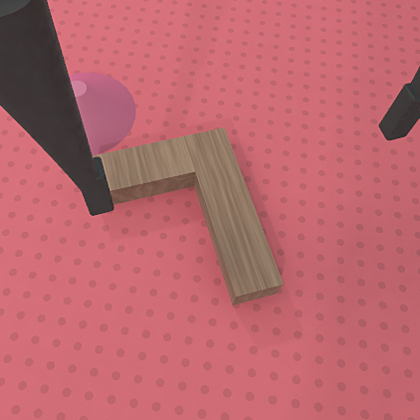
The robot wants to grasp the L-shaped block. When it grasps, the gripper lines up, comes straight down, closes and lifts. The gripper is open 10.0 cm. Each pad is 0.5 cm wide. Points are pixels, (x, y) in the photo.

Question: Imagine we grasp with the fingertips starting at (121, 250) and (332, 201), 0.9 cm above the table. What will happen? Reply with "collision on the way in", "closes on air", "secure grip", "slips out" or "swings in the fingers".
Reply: secure grip
